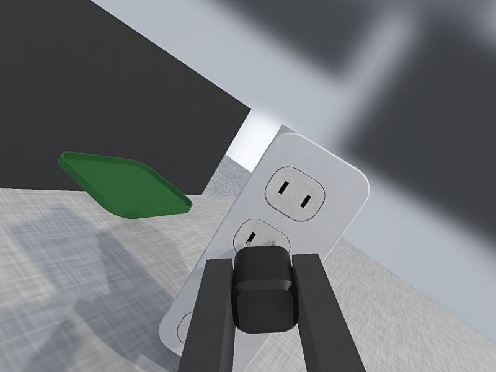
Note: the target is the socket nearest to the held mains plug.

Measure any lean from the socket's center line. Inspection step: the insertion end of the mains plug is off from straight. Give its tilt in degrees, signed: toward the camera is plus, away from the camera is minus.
7°
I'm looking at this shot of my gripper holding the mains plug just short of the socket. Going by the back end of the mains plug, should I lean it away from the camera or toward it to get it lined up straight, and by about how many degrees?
Toward the camera, 7°
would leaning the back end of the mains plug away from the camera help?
no
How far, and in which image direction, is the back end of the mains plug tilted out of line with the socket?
8° to the right
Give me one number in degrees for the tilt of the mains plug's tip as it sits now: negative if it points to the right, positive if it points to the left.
+8°
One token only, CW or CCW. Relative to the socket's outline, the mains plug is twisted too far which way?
CCW
